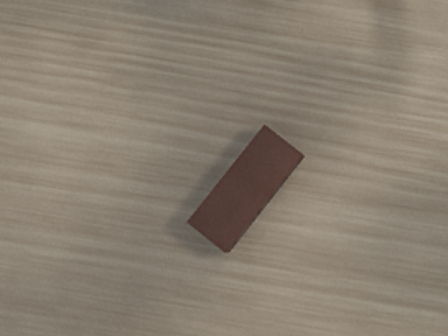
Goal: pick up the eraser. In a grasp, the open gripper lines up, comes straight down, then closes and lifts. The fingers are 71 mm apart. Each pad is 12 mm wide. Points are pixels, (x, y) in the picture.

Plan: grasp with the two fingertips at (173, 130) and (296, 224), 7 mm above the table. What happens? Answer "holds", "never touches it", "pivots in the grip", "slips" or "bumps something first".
holds
